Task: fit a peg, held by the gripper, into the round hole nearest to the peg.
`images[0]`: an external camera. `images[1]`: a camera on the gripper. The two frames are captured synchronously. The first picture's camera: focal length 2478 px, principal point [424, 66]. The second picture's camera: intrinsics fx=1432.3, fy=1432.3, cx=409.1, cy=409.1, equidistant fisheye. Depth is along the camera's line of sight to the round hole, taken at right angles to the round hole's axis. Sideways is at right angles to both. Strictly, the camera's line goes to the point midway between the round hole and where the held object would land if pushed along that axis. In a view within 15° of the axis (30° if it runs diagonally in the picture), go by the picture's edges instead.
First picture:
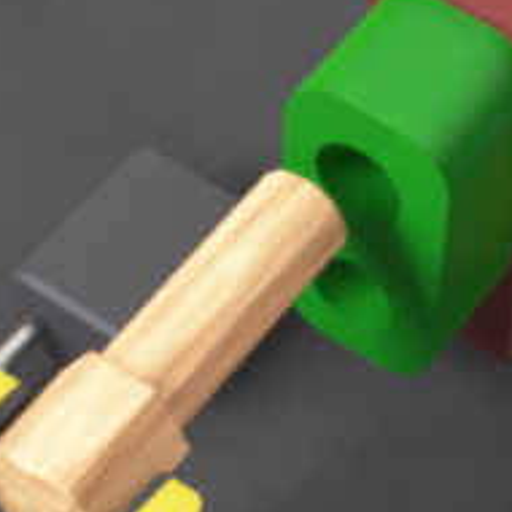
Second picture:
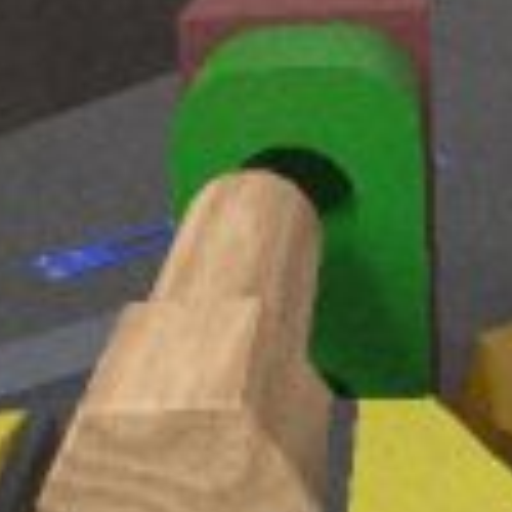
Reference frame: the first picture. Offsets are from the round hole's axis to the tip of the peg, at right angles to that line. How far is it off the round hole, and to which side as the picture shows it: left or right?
3.6 mm to the left
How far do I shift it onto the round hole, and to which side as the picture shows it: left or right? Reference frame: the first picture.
3.6 mm to the right
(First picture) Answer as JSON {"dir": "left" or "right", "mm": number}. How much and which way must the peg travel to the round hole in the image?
{"dir": "right", "mm": 3.6}
